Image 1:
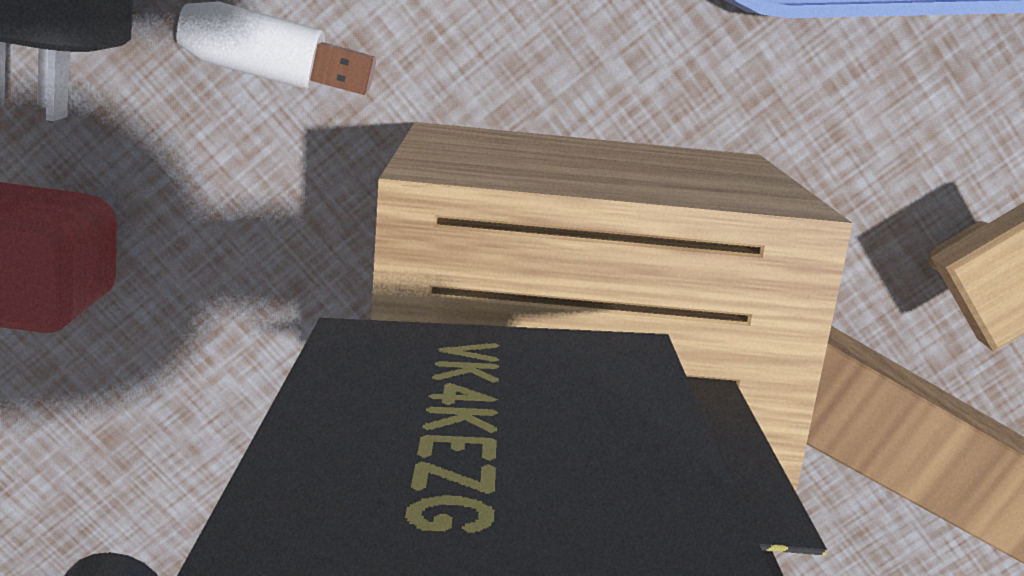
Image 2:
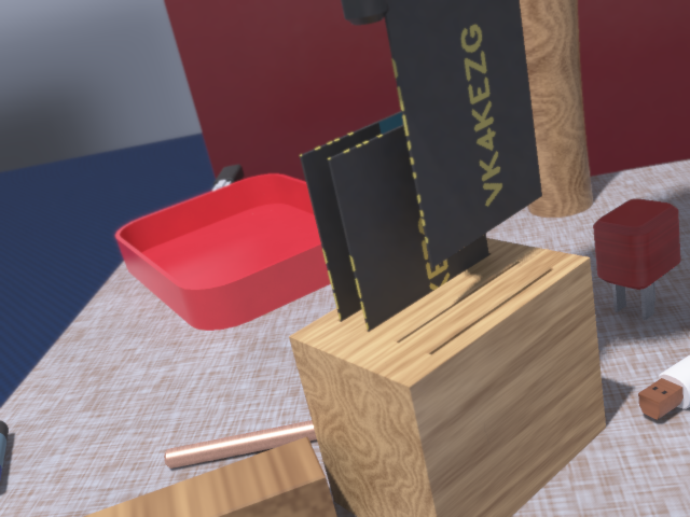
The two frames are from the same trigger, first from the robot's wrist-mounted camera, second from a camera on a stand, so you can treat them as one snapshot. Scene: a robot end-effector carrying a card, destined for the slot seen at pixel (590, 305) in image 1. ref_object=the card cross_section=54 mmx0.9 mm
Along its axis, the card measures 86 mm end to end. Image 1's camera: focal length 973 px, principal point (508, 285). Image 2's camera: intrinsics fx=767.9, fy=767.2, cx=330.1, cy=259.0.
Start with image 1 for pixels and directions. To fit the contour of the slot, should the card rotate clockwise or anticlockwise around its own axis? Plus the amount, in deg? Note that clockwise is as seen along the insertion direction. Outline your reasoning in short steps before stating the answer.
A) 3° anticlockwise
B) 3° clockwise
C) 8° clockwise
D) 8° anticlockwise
Across its tip, its midline runs from (328, 320) to (658, 335)
Matched to the slot, that would run from (328, 313) to (657, 342)
So it's rolled about 3° anticlockwise
So: B

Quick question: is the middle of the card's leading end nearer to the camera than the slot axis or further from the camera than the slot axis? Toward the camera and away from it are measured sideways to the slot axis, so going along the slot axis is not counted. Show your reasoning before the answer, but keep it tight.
Image 1: tip at (494, 328), slot at (590, 305)
Image 2: tip at (490, 229), slot at (462, 298)
Let g be the gap along the axis, d the offset away from image 1's camera, and s the offset to the right in image 1
s ≈ -15.9 mm
In image 1 it looks 0.0 mm out along the axis: 0.34 g + 0.93 d + 0.13 s = 0.0
In image 2 it looks 18.6 mm out along the axis: 0.89 g + 0.26 d - 0.38 s = 18.6
Solving: g = 15.1 mm, d = -3.3 mm
So: nearer
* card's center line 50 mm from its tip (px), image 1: (486, 492)
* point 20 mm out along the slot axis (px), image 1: (600, 348)
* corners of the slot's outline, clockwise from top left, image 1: (437, 288), (742, 315), (741, 322), (437, 295)
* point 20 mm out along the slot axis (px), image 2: (451, 235)
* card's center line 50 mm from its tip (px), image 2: (465, 61)
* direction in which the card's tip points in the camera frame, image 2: [0.22, 0.90, 0.39]
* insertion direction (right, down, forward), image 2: [0.22, 0.90, 0.39]
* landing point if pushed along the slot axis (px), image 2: (496, 274)
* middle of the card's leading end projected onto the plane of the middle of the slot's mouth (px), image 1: (495, 297)
